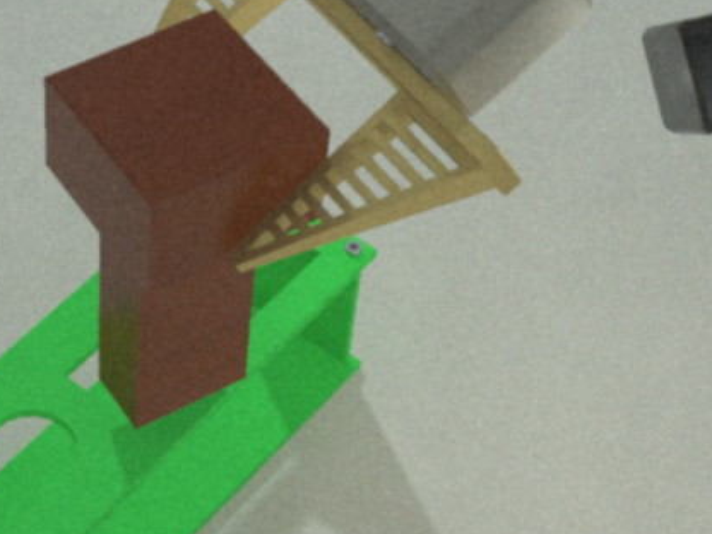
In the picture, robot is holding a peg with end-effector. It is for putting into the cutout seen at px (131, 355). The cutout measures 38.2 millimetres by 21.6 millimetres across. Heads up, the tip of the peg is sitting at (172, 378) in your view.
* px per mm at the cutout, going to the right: 3.3
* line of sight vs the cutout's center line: 38°
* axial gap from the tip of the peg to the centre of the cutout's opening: 8.8 mm
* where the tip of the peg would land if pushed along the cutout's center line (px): (171, 396)
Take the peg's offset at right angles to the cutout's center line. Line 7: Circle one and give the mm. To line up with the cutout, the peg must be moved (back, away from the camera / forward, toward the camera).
Back, away from the camera, 14.6 mm
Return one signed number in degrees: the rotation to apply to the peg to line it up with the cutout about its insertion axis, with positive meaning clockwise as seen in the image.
-19
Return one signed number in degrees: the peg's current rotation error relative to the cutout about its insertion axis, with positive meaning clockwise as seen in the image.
19
